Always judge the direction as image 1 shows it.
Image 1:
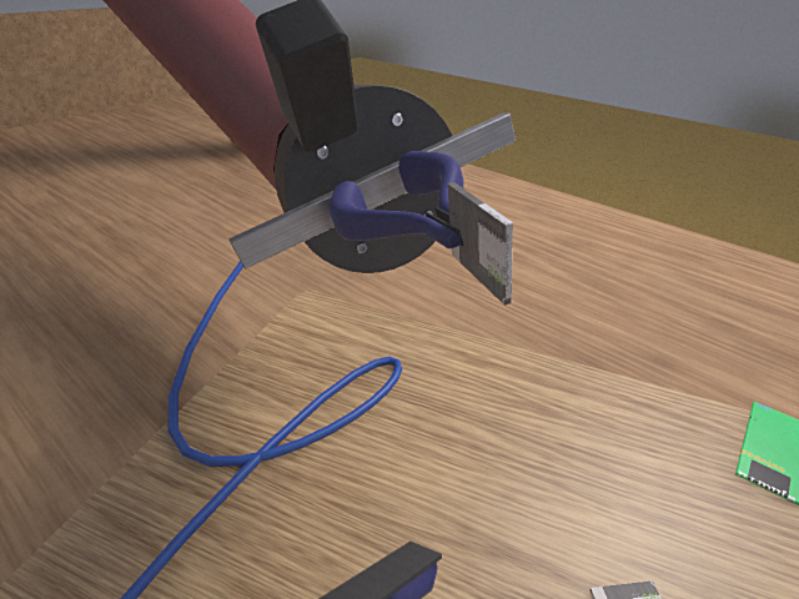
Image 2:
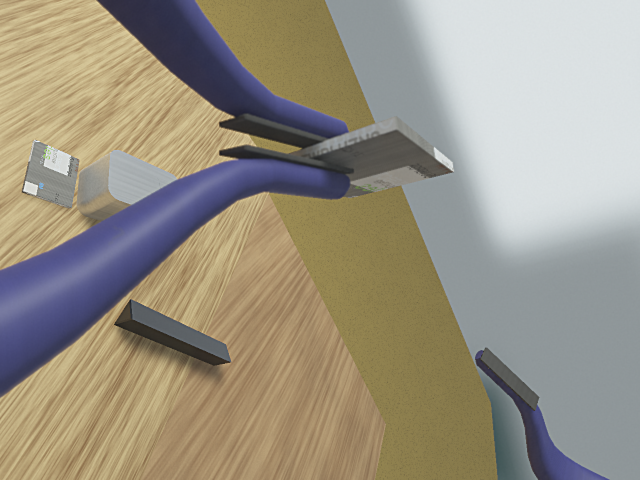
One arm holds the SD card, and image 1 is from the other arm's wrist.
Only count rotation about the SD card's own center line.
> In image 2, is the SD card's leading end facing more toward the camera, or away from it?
Away

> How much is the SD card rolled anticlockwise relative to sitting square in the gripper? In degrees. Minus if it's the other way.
-10

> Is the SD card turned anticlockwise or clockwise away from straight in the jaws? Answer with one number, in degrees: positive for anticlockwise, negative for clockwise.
-10
